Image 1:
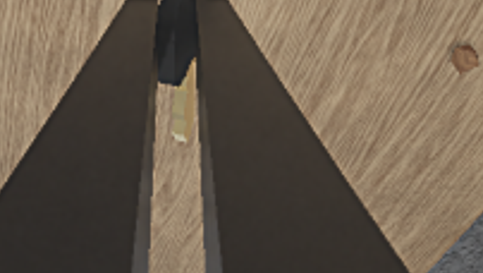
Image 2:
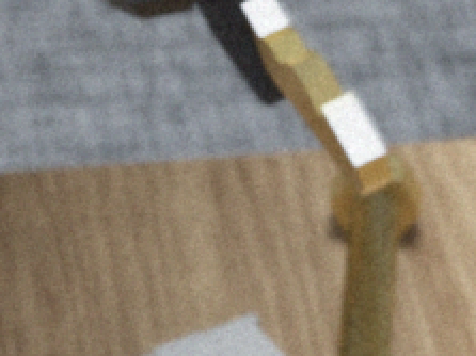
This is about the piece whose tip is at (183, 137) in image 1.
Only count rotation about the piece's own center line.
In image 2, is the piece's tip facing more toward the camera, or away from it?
toward

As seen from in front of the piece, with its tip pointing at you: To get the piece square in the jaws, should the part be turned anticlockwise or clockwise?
clockwise

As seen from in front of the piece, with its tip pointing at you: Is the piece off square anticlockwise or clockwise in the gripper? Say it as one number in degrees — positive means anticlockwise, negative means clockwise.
+17

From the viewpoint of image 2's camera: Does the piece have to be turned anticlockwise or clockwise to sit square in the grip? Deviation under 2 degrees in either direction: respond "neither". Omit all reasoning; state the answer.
clockwise

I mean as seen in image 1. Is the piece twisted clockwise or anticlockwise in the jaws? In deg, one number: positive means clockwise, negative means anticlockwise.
+17
